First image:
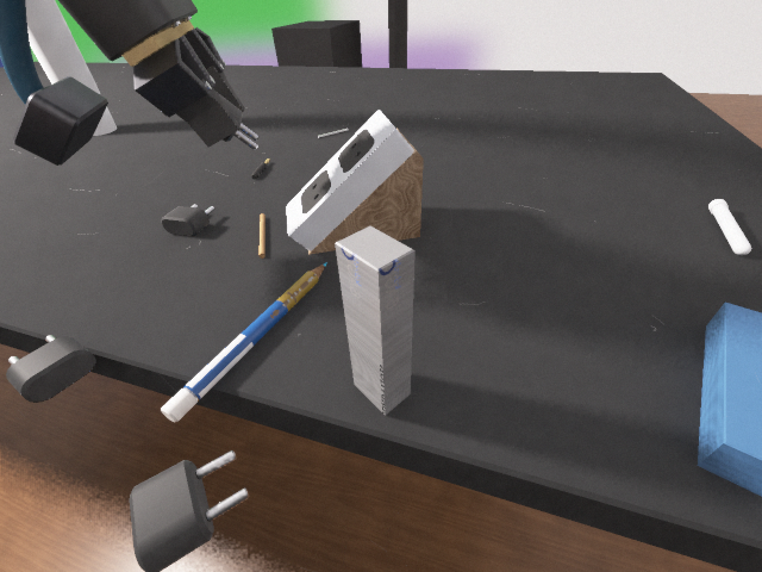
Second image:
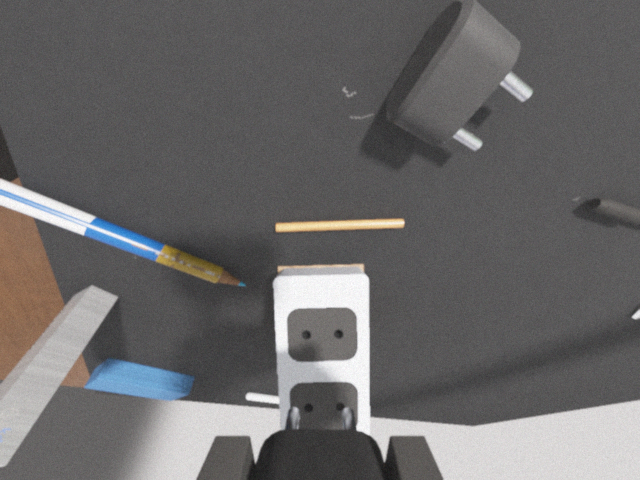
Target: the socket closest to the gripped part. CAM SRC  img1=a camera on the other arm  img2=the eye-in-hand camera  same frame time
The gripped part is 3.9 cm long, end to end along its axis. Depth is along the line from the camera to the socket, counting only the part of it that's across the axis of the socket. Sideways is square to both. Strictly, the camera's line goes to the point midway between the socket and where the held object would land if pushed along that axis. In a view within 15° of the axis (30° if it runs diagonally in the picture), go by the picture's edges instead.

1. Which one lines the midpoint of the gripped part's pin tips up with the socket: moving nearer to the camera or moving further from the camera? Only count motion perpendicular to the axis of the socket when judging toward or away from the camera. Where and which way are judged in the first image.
Further
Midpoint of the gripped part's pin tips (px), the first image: (256, 143)
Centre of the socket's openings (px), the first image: (315, 191)
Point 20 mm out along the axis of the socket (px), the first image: (295, 175)
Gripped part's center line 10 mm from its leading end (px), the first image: (244, 134)
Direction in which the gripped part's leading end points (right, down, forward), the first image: [0.69, 0.43, 0.58]
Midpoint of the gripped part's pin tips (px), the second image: (320, 412)
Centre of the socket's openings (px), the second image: (322, 334)
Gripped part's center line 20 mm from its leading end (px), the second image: (320, 468)
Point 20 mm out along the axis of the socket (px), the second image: (322, 354)
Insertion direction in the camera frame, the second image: [0.00, -0.10, 1.00]
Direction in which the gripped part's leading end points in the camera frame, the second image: [0.01, -0.02, 1.00]
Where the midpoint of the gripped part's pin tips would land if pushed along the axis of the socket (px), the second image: (320, 334)
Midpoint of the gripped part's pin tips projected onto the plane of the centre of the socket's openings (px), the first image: (314, 192)
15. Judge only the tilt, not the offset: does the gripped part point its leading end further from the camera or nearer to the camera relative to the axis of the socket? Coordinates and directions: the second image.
Further
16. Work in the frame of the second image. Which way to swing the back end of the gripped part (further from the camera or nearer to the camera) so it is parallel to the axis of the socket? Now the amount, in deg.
Further, 4°
